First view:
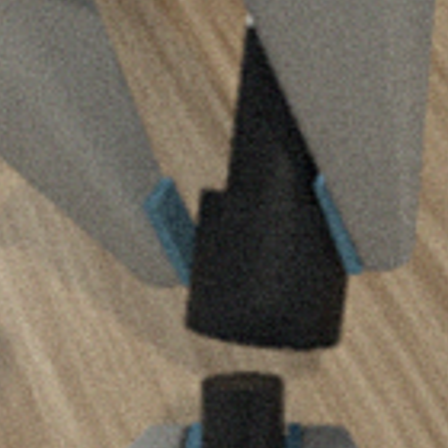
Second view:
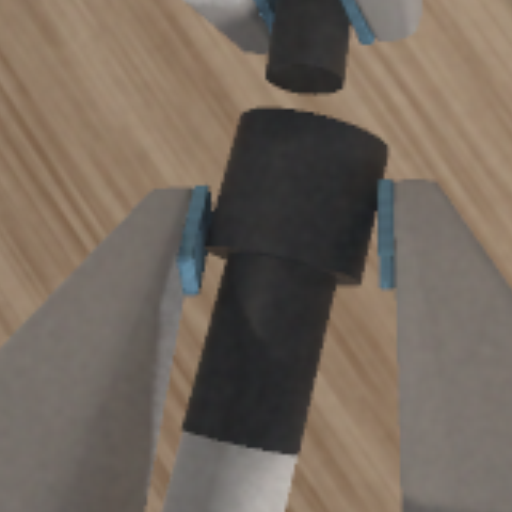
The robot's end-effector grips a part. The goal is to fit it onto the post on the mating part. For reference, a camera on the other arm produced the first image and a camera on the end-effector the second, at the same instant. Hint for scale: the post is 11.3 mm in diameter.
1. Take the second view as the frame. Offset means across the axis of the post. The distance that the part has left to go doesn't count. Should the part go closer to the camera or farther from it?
Closer

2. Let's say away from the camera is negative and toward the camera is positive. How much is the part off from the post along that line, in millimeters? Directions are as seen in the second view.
-8.4 mm

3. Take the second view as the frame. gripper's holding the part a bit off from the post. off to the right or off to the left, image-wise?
to the right

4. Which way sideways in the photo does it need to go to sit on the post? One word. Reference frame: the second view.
left

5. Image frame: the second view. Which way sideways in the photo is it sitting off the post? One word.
right

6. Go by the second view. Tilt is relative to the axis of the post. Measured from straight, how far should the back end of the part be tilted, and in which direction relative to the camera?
4.7°, toward the camera

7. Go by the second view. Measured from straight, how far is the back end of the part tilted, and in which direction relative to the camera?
4.7°, away from the camera

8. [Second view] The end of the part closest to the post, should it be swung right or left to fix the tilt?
It should be swung left.
